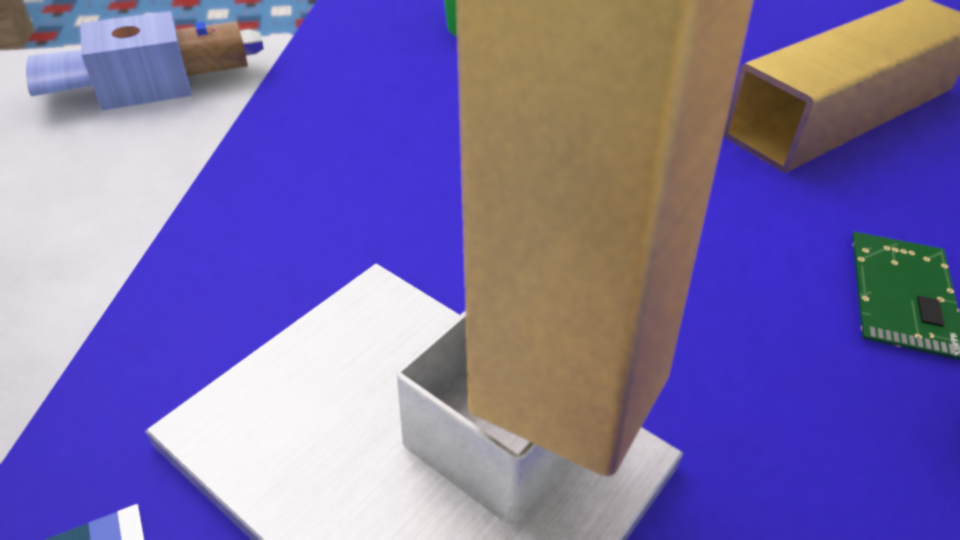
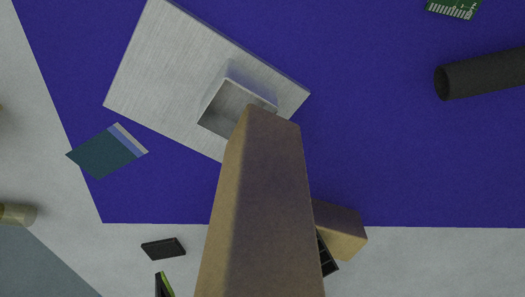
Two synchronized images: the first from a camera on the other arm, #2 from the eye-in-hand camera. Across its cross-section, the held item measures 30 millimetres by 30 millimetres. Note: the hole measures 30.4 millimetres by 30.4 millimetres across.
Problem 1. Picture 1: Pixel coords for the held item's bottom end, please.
[571, 389]
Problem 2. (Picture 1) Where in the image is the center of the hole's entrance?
[503, 365]
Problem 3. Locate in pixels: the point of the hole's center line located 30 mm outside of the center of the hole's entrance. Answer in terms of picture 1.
[511, 258]
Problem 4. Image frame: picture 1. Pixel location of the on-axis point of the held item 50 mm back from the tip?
[594, 165]
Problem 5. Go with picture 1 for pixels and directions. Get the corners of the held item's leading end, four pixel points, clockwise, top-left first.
[538, 316], [672, 369], [612, 480], [463, 410]
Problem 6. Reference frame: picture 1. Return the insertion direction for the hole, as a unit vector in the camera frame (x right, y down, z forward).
[-0.02, 0.73, 0.69]
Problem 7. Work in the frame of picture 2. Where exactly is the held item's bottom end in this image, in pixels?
[262, 137]
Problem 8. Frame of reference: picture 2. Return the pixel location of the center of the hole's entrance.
[236, 116]
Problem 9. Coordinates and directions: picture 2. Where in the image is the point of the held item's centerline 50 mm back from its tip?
[259, 203]
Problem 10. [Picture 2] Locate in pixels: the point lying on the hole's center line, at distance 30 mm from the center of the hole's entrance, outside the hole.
[232, 152]
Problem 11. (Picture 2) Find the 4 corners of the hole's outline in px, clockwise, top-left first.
[225, 79], [277, 109], [245, 149], [196, 123]
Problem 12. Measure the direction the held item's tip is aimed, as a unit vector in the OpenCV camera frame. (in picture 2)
[0.02, -0.56, 0.83]
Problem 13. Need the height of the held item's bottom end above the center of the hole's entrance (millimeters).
5 mm
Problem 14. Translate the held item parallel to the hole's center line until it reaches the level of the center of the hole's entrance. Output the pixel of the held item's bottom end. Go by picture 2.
[262, 131]
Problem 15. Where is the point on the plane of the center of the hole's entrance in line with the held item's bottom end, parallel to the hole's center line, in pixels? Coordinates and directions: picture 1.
[568, 406]
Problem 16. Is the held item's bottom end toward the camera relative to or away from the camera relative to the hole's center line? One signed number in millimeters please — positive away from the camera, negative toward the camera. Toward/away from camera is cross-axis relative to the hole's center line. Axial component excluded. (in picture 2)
+8
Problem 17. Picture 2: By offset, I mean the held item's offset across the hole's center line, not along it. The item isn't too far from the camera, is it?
Yes, it is.
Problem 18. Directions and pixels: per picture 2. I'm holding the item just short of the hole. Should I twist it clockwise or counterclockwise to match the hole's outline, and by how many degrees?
Clockwise, 7.8 degrees.
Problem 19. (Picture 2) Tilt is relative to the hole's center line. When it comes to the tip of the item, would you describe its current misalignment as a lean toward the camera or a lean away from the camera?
Away
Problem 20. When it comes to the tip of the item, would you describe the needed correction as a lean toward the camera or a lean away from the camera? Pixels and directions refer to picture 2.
Toward
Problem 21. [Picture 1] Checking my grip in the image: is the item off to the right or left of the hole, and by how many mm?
Right, 14 mm
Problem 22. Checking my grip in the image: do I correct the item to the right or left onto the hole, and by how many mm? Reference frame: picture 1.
Left, 14 mm
